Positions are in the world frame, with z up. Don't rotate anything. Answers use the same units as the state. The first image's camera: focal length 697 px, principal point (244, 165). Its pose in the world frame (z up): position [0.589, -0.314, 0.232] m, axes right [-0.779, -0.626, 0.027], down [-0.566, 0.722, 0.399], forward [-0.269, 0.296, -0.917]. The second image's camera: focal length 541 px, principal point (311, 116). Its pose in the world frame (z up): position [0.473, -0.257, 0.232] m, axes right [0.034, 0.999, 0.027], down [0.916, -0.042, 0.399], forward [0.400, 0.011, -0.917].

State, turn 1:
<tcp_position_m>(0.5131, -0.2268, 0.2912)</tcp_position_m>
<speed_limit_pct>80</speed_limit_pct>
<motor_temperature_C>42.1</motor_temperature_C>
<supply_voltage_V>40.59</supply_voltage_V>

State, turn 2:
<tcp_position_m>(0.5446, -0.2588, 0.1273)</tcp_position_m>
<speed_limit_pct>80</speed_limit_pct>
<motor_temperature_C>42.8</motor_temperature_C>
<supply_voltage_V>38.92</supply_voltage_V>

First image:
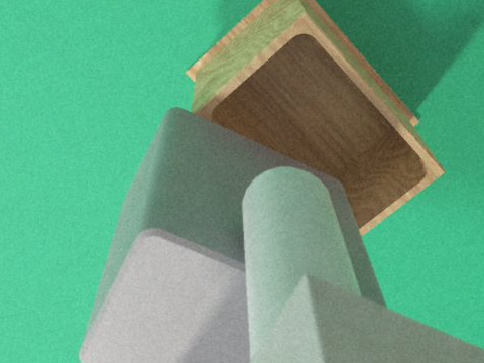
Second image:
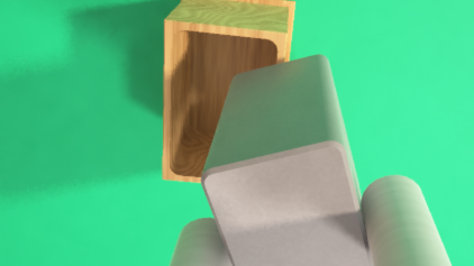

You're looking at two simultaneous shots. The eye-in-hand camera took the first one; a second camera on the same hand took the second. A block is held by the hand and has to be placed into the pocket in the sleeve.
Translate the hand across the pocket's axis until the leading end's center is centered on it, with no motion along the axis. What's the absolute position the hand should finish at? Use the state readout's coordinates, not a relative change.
(0.5365, -0.2810, 0.1273)
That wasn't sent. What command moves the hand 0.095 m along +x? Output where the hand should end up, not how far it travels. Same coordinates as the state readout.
(0.6396, -0.2588, 0.1273)
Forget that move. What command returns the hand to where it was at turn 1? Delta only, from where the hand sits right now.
(-0.0315, 0.0320, 0.1639)
